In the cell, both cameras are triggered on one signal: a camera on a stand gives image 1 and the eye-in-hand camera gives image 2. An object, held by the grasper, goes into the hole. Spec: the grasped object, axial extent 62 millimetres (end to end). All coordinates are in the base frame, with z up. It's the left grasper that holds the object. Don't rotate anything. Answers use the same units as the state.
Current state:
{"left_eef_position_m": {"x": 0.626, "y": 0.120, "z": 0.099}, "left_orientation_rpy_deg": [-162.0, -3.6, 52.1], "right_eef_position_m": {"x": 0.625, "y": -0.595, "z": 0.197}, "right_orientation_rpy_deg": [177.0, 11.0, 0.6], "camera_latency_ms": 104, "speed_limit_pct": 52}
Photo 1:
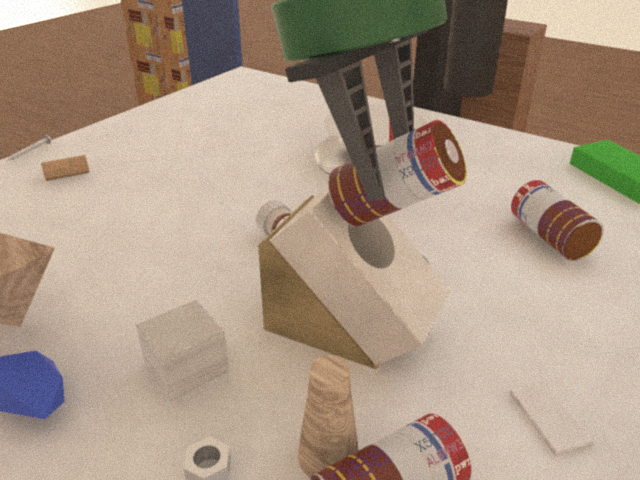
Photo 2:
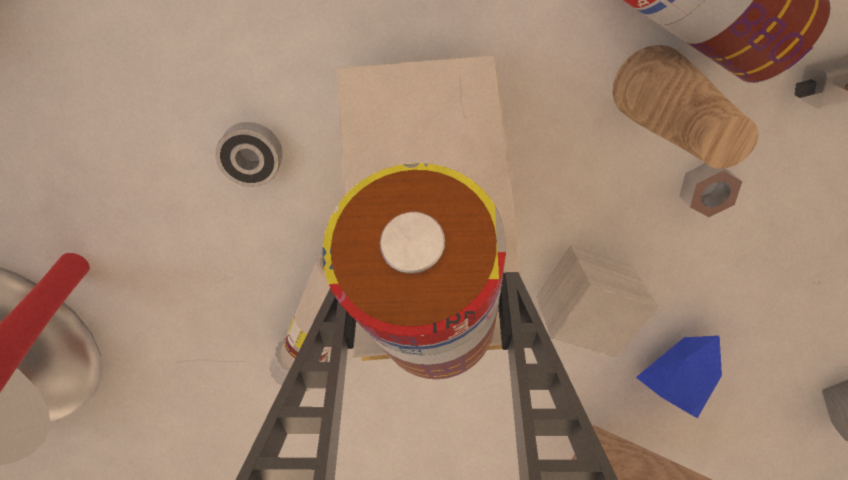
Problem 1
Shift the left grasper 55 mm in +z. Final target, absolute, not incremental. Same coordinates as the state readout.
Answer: {"x": 0.626, "y": 0.120, "z": 0.154}
